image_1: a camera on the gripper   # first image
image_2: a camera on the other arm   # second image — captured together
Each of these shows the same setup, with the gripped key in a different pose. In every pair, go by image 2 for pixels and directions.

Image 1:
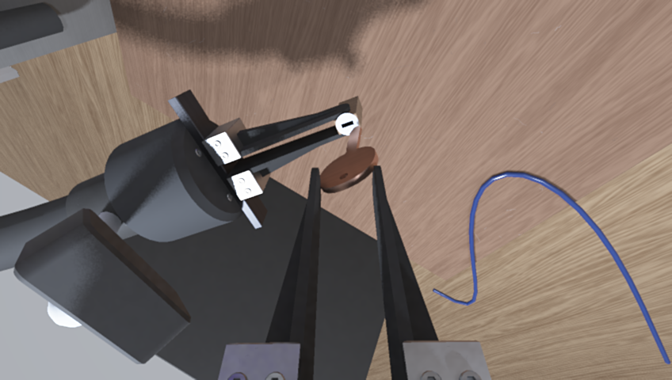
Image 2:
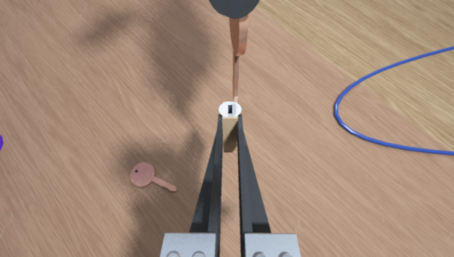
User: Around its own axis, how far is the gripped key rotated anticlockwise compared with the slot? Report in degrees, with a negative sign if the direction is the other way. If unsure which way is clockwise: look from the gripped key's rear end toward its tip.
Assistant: 8
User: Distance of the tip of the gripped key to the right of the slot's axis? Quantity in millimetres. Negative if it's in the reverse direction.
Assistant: 2.8
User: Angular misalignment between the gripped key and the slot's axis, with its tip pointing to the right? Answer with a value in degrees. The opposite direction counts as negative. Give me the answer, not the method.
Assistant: 0
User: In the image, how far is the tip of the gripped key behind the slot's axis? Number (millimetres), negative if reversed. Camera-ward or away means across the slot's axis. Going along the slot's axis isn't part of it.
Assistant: 4.4
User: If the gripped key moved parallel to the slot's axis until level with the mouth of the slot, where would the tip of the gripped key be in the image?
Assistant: [235, 104]

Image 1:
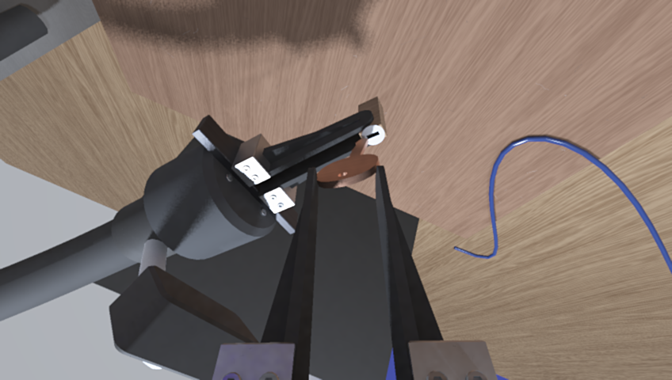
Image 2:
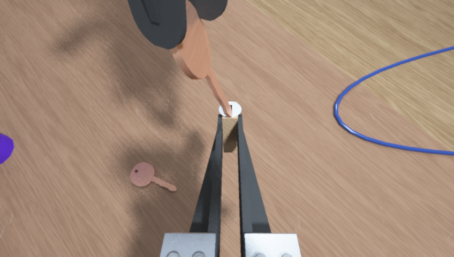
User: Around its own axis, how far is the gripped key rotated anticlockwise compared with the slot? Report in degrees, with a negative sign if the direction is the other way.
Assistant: -8
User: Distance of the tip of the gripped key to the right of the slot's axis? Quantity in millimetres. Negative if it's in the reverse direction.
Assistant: 0.2
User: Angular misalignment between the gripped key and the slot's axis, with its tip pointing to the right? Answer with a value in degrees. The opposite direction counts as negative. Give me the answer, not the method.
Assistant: 19
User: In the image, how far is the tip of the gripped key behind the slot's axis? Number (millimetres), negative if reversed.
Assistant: -6.0
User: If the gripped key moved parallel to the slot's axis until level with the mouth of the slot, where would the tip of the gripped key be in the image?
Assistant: [230, 116]

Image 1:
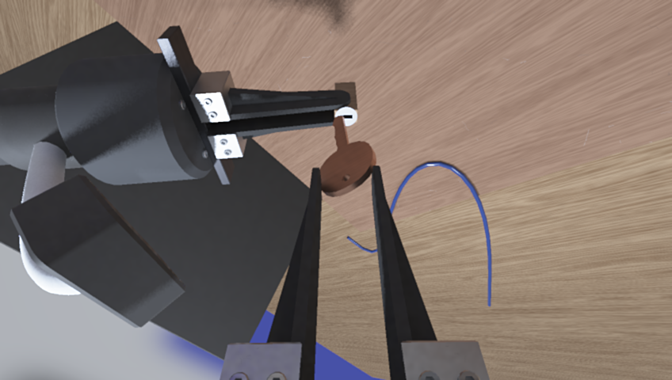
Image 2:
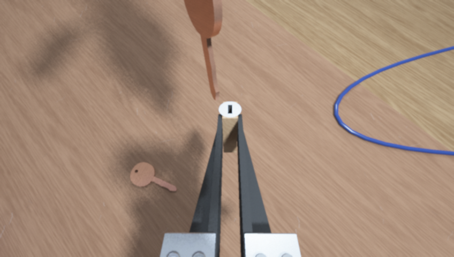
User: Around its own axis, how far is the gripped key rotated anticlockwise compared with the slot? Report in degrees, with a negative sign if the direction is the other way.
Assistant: 31
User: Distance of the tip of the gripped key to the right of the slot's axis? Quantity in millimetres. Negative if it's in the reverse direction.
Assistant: -7.4
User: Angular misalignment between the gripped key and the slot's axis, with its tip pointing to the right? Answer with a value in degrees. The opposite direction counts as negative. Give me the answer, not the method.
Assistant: 5
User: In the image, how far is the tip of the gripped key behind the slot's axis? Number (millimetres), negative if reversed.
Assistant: -4.5
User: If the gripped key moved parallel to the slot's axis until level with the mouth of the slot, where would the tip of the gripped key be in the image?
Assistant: [217, 115]

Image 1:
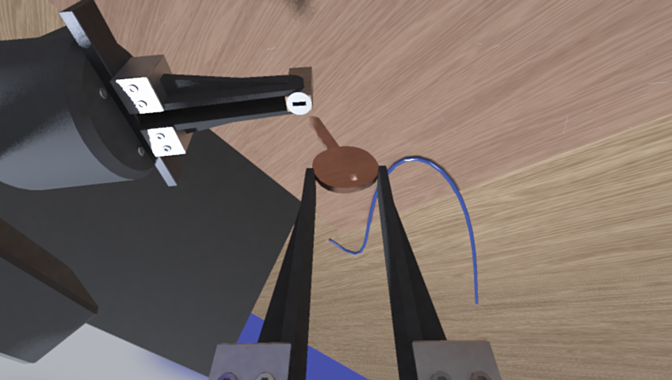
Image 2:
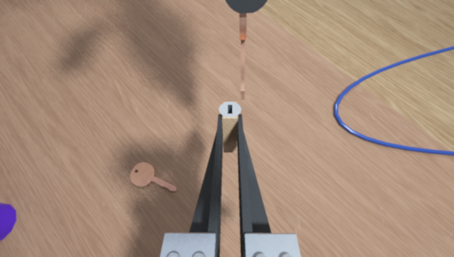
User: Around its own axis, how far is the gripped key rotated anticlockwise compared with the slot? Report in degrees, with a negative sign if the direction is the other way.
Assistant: -3
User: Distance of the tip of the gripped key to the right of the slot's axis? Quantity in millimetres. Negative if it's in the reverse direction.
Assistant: 7.1
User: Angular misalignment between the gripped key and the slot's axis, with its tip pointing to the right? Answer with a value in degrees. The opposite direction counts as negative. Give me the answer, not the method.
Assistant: 2
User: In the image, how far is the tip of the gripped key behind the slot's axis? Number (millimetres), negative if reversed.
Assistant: 5.8
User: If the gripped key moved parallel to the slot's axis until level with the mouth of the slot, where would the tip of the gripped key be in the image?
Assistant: [242, 102]

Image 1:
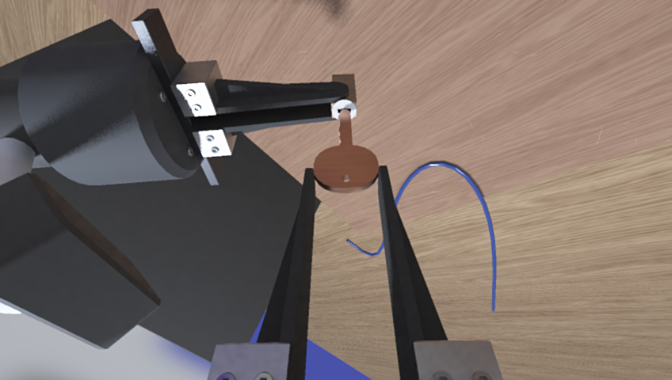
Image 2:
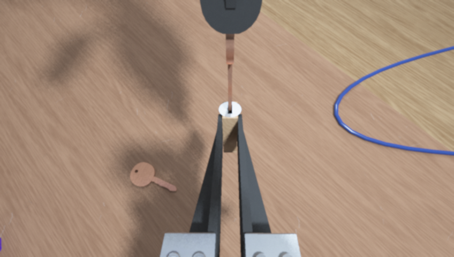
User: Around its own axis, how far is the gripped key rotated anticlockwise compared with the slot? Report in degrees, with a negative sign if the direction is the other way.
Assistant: 0
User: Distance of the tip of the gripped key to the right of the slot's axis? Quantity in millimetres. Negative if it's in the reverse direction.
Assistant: 0.0
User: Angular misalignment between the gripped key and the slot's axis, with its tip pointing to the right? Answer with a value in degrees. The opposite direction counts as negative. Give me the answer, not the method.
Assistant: 0
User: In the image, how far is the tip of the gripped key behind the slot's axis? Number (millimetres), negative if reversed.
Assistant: 0.0
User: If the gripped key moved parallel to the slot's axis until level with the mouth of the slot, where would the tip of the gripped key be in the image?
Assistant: [230, 109]

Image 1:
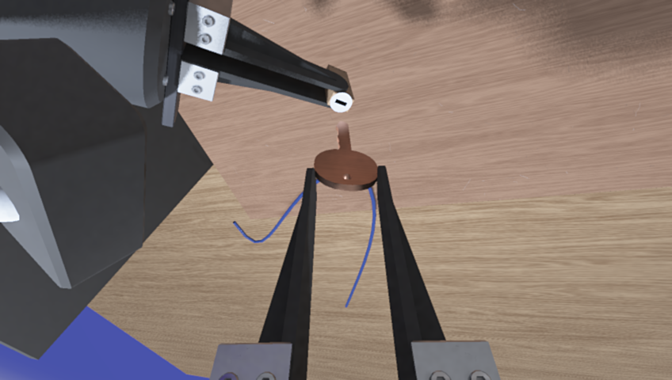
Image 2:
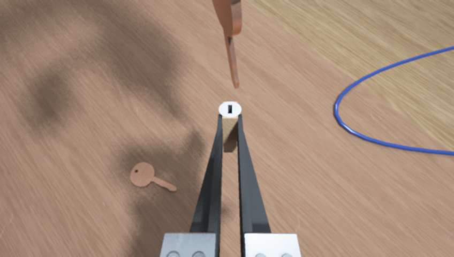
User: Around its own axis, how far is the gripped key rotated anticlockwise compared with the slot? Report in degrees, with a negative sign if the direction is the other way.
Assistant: 19
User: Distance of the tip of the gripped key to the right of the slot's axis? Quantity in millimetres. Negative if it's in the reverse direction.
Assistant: 3.3
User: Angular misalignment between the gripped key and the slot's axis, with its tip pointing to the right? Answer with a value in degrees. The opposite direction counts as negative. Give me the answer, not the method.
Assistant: 7
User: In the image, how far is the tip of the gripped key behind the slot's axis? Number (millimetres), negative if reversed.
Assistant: -0.1
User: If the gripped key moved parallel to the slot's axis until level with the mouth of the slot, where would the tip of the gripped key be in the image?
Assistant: [235, 109]
